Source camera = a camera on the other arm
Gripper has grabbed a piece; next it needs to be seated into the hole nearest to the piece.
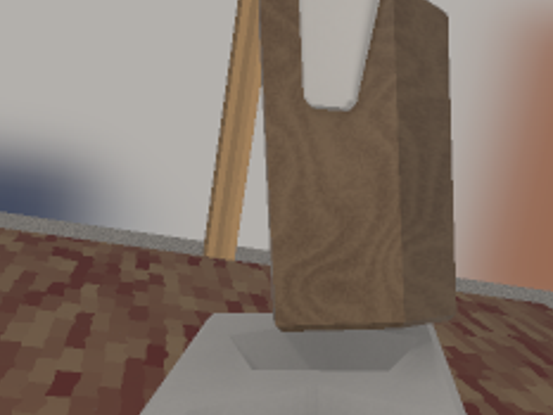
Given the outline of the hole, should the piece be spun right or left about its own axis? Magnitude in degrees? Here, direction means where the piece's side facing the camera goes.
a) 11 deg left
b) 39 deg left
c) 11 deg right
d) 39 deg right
c
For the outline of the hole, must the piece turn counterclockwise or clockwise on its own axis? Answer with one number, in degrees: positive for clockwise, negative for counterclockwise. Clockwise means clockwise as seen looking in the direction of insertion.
-11
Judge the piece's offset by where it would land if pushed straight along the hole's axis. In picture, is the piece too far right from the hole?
Yes
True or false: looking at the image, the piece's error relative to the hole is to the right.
True
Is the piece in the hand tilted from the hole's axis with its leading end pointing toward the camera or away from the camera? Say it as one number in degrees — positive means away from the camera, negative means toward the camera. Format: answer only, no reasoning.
-11
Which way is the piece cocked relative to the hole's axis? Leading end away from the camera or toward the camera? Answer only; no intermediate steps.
toward
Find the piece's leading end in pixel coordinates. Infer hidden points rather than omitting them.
[356, 324]
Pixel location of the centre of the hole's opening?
[323, 345]
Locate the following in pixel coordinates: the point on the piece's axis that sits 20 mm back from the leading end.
[352, 223]
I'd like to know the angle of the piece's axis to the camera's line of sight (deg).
87 deg
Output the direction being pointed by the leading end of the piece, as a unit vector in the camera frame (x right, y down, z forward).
[0.04, 0.99, 0.09]
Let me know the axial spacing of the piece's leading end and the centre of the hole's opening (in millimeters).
3.6 mm
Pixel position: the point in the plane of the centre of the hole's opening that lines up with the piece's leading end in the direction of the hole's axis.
[356, 342]
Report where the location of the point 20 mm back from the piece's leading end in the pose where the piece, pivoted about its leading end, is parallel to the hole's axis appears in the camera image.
[358, 223]
